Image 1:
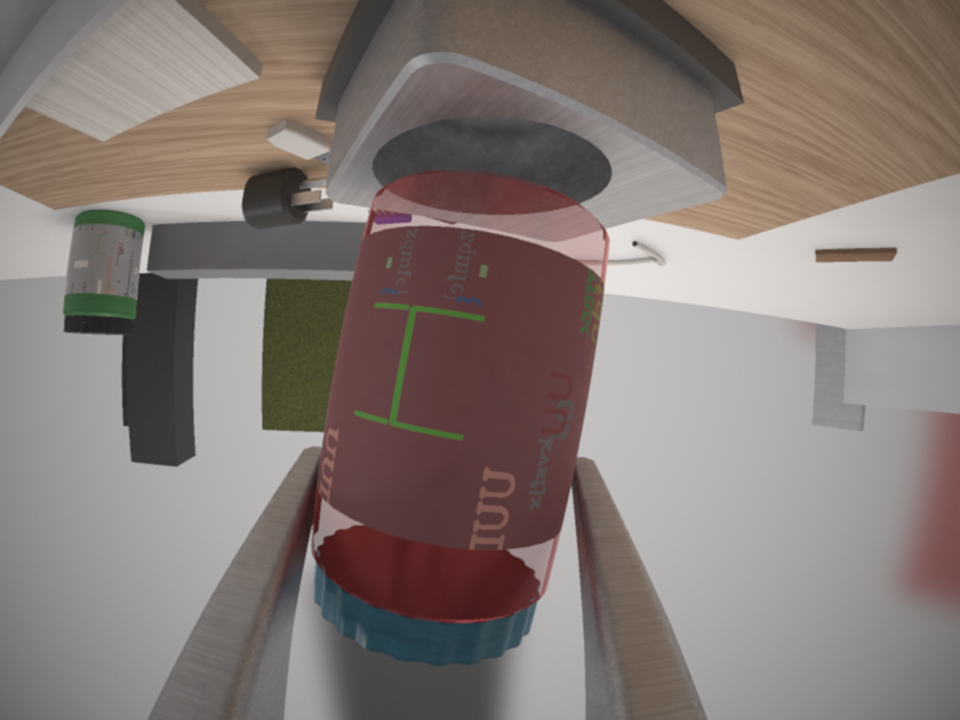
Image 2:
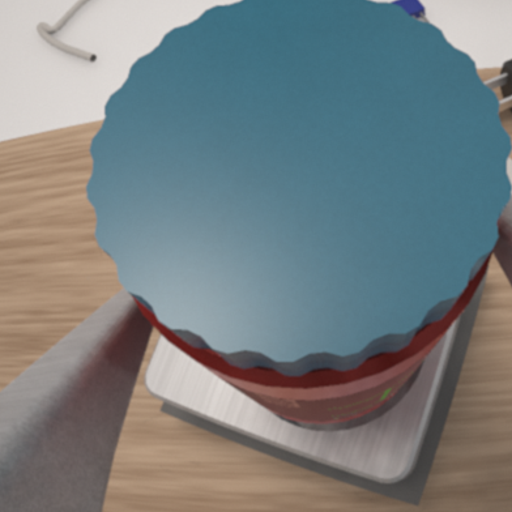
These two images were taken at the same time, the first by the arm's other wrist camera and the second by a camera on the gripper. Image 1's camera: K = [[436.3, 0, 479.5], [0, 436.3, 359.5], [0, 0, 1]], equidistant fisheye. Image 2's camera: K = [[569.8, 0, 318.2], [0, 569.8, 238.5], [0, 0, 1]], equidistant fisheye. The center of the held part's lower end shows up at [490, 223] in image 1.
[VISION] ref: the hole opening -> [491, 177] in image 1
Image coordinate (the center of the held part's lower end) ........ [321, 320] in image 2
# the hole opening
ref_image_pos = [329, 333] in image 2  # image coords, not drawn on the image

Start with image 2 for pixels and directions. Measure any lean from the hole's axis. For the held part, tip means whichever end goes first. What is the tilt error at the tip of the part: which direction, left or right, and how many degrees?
Left, 9°
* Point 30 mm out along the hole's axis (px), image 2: [310, 307]
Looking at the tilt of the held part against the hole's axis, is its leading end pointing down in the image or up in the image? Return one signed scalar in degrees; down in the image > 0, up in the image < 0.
-2
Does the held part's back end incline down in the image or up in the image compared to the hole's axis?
Down
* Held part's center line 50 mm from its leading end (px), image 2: [313, 268]
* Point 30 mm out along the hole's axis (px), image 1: [489, 283]
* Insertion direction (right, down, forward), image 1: [0.03, -1.00, 0.00]
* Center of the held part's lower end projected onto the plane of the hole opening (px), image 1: [492, 178]
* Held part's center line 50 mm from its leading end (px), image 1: [456, 409]
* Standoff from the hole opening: 14 mm
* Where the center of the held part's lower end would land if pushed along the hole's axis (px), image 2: [328, 331]
